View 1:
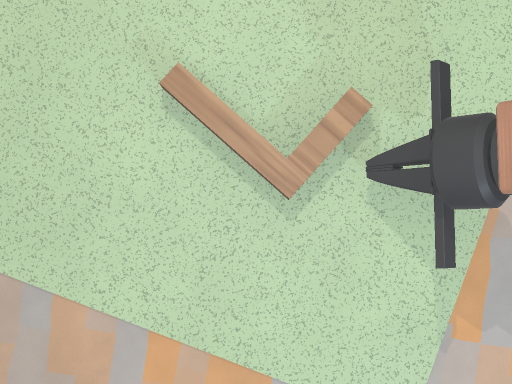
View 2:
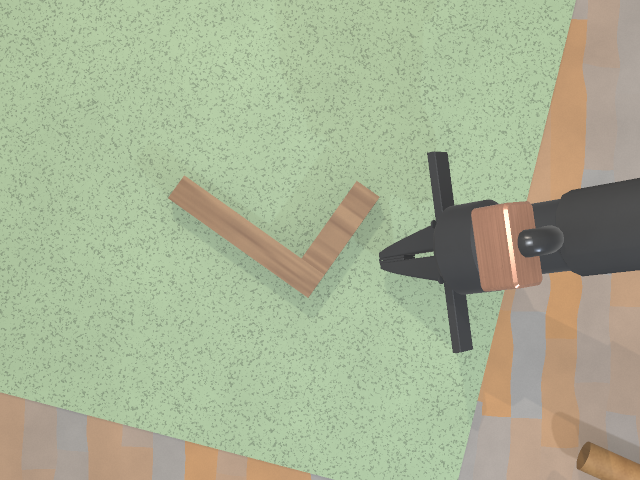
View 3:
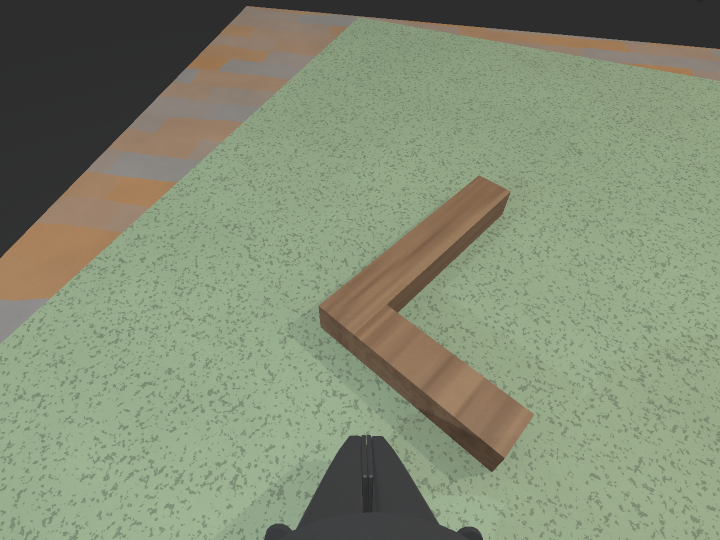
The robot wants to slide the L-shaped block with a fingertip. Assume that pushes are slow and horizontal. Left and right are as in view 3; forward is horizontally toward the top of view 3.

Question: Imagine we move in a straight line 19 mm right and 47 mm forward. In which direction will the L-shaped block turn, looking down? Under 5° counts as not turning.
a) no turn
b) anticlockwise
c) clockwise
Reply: a

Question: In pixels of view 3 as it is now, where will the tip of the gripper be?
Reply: (414, 325)

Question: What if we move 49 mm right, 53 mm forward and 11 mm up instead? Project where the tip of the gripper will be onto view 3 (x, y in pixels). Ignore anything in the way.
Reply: (497, 296)

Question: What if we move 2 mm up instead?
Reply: (365, 453)
